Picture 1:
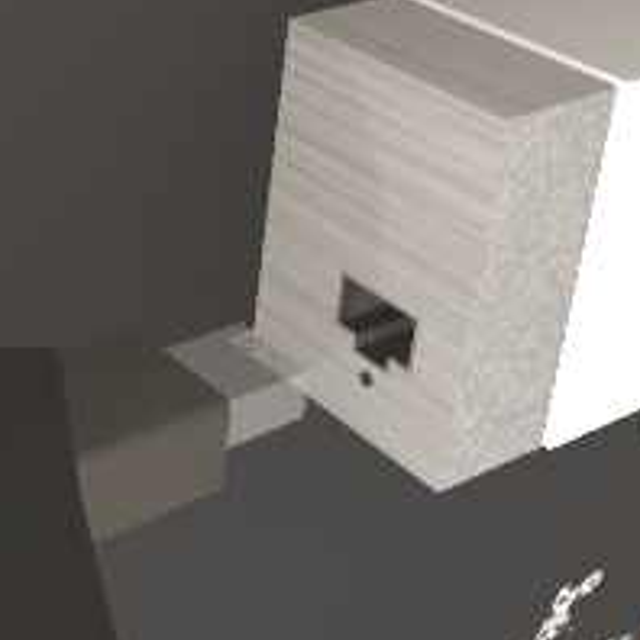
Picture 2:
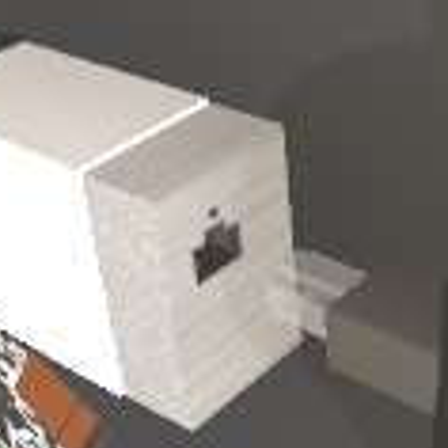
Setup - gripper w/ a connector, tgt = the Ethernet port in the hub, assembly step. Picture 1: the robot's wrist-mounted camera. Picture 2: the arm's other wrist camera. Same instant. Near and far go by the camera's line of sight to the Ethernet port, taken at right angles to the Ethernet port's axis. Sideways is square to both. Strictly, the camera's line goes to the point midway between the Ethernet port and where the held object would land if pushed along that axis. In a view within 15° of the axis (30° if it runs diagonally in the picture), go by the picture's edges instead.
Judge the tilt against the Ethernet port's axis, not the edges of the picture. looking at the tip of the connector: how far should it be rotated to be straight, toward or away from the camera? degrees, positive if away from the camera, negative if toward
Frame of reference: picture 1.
-2°

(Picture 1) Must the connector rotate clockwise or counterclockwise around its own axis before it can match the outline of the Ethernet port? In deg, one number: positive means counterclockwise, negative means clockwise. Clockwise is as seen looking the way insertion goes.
0

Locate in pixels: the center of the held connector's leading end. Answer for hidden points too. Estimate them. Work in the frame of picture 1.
(272, 368)

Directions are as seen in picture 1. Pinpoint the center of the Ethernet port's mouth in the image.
(375, 321)

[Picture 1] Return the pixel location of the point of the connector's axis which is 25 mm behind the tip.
(105, 432)

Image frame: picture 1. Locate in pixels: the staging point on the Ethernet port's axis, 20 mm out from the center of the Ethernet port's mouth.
(251, 366)

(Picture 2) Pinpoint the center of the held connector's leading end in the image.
(289, 281)

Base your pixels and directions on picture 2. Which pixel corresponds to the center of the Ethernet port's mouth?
(218, 253)

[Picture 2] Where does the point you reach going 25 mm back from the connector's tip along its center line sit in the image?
(409, 333)

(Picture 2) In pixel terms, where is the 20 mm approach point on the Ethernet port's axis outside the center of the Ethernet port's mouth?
(305, 288)

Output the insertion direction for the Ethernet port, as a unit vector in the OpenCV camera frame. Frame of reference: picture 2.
[-0.86, -0.22, 0.45]

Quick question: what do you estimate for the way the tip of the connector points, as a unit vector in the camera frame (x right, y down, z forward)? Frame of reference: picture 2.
[-0.85, -0.25, 0.47]

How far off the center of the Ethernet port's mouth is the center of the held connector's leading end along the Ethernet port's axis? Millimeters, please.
17.1 mm

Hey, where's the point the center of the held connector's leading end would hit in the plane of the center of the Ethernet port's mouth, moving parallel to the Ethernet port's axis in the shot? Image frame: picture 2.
(215, 251)

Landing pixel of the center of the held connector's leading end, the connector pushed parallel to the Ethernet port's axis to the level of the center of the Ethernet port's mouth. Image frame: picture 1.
(379, 329)

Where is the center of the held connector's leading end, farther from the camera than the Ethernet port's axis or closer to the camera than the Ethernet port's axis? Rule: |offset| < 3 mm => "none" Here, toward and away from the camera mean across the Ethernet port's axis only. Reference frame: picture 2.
none

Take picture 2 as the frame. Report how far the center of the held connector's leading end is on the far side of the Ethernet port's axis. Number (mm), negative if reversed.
-1.0
